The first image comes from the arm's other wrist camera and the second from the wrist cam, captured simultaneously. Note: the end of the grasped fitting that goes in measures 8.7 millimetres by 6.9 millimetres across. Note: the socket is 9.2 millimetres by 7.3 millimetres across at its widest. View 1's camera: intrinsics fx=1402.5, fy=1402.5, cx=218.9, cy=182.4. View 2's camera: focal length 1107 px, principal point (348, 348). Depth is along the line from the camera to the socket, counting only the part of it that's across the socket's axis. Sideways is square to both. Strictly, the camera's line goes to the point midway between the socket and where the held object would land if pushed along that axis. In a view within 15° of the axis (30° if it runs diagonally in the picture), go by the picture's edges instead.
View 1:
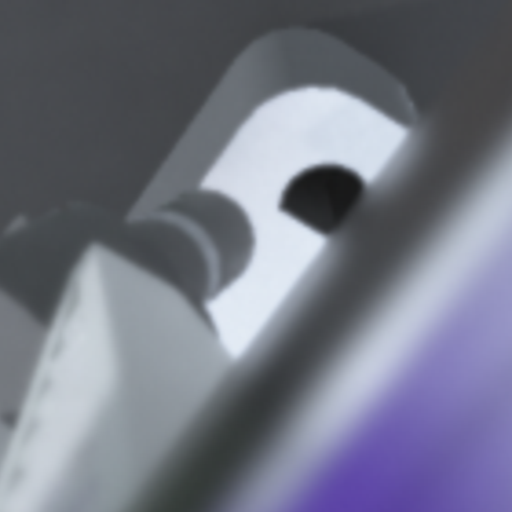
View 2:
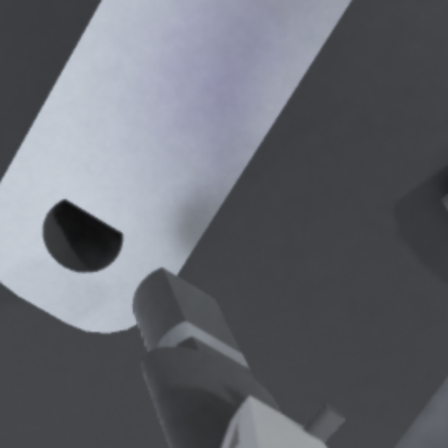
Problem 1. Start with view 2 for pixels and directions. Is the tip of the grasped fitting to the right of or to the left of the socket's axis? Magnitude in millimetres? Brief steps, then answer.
Tip at (173, 299), socket at (82, 235)
Gap along the axis ≈ 13.3 mm
Pushed straight in, it lands at (186, 259)
Its miss has a component of 103.9 px right
Scale that way ≈ 8.96 px/mm
Offset = 103.9 / 8.96 = 11.6 mm
=> right, 11.6 mm
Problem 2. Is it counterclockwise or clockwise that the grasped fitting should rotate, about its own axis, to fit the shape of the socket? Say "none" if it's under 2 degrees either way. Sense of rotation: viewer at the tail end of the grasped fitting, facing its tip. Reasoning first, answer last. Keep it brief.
Across its tip, its midline runs from (154, 322) to (192, 276)
Matched to the socket, that would run from (157, 323) to (189, 274)
So it's rolled about 8° clockwise
=> counterclockwise
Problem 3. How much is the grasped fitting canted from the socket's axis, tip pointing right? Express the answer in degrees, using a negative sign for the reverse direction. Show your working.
Tip at (173, 299)
20 mm back along its center line: (222, 411)
If it were straight, that would be at (147, 377)
The difference has a component of 83.6 px right
At about 11.32 px/mm, that's 83.6 / 11.32 = 7.4 mm
Its tail end leans asin(7.4 / 20) = 22° that way, so its tip points left
=> -22
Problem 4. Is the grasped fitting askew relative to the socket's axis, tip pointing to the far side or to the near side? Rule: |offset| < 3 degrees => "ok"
ok
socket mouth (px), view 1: (326, 207)
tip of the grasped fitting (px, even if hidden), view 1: (207, 238)
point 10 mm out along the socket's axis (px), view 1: (337, 252)
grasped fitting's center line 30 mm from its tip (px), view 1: (71, 333)
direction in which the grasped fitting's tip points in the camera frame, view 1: [0.29, -0.17, 0.94]
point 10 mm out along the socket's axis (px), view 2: (64, 262)
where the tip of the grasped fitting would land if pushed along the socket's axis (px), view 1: (204, 179)
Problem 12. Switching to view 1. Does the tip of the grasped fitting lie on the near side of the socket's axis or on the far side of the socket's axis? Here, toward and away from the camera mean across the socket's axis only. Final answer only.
near side
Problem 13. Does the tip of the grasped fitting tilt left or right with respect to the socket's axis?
right
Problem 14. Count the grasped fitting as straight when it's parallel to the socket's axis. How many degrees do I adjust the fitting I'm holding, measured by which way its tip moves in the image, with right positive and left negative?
-16°
